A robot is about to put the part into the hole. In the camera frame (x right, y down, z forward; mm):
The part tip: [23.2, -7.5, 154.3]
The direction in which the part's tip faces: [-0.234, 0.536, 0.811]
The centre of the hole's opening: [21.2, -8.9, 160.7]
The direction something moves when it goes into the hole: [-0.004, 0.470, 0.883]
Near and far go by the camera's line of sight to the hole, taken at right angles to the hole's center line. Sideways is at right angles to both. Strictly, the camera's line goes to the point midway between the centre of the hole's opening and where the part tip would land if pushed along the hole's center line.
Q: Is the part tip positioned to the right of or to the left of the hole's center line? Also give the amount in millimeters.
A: right, 3 mm

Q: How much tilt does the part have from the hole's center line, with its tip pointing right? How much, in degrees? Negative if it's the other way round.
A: -11

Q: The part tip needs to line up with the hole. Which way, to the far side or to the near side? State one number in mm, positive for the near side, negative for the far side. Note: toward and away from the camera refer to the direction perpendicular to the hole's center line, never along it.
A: -3

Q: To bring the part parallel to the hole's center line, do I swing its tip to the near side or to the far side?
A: far side
